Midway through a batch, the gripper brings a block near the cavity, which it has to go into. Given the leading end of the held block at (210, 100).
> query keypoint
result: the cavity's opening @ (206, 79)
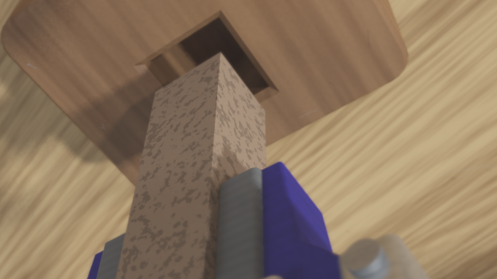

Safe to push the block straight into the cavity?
Yes. It's lined up and straight, so slide it straight in.
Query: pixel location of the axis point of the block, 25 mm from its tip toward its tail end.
(204, 169)
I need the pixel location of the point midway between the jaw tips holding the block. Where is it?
(203, 236)
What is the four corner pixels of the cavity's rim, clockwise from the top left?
(143, 68), (218, 20), (269, 90), (196, 131)
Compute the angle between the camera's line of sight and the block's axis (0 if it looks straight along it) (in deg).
32
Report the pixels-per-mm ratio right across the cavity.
4.3
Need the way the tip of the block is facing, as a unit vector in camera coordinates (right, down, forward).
[0.06, -0.65, 0.76]
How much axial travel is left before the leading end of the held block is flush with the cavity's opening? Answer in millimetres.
10.0 mm
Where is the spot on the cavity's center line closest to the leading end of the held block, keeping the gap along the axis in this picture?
(204, 101)
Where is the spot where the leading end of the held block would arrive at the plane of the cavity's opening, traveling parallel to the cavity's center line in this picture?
(212, 77)
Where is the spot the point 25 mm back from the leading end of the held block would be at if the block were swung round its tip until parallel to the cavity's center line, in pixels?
(204, 169)
